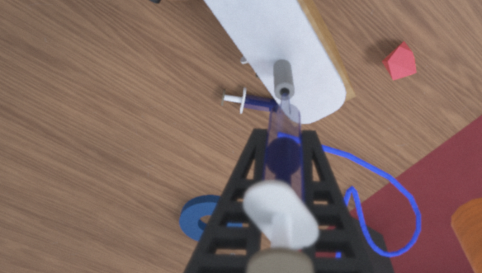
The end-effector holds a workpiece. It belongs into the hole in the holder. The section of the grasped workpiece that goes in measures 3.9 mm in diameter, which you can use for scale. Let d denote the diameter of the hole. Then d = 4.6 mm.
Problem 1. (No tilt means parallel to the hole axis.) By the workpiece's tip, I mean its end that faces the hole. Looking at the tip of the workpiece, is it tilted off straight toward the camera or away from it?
Away
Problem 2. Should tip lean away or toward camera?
toward
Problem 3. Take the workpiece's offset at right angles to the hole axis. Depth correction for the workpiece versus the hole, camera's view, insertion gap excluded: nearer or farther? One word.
farther
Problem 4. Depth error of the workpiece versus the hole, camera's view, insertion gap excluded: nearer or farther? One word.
nearer
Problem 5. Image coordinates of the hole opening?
(284, 92)
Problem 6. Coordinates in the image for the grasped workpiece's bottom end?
(285, 96)
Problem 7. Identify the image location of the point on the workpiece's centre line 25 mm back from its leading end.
(284, 131)
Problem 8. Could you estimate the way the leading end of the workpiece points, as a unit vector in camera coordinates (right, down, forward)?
[0.01, -0.52, 0.85]
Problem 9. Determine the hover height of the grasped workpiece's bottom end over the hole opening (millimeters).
20.8
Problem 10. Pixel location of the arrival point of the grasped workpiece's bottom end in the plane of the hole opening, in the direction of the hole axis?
(283, 71)
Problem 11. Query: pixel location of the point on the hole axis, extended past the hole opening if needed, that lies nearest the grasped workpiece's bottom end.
(287, 119)
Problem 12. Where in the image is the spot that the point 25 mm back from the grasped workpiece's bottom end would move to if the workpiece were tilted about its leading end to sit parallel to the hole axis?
(289, 137)
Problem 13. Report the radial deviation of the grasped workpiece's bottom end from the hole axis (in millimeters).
10.1
